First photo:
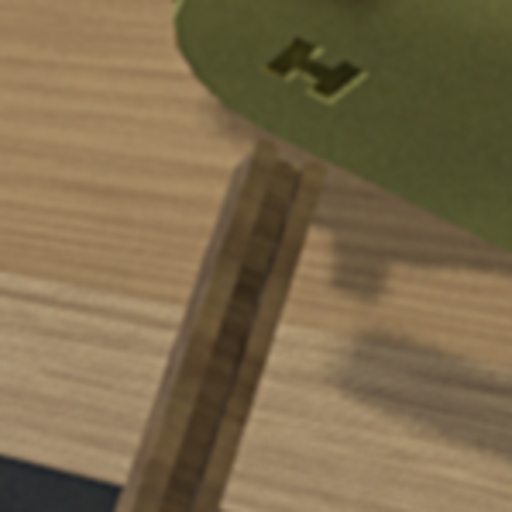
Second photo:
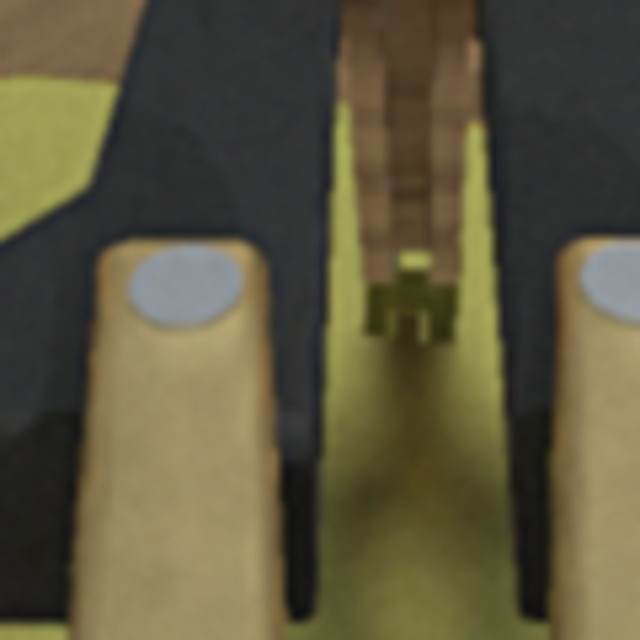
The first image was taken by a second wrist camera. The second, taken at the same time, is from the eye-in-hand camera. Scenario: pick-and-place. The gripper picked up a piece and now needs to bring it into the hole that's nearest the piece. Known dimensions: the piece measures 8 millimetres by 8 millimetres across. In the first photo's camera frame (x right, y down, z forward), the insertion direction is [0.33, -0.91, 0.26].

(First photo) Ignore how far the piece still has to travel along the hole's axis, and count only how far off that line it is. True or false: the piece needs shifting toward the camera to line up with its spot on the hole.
True

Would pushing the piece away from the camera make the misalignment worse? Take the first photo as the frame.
Yes

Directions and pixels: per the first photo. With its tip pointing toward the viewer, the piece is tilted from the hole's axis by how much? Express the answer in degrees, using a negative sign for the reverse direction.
-2

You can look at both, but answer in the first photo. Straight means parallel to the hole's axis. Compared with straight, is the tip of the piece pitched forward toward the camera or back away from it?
The tip is pitched back away from the camera.

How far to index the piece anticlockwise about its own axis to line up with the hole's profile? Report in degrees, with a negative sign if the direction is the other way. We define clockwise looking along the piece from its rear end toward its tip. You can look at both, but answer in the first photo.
-6

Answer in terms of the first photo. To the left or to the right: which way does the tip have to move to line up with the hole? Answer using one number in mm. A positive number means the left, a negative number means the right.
0

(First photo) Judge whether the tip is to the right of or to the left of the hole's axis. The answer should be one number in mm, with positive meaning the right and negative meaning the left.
0

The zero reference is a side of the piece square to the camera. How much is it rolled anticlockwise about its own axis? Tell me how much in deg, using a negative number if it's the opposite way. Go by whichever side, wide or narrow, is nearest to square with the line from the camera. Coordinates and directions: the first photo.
-12
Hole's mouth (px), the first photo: (314, 71)
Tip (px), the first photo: (281, 166)
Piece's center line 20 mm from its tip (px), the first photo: (225, 334)
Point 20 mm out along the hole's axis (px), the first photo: (259, 234)
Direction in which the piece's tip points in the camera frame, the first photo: [0.33, -0.90, 0.29]
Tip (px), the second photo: (409, 234)
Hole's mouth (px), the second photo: (411, 288)
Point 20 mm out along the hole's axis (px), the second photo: (410, 208)
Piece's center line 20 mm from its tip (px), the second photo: (408, 151)
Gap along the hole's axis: 11 mm
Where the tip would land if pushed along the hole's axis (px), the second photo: (410, 278)
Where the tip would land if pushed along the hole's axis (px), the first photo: (311, 74)
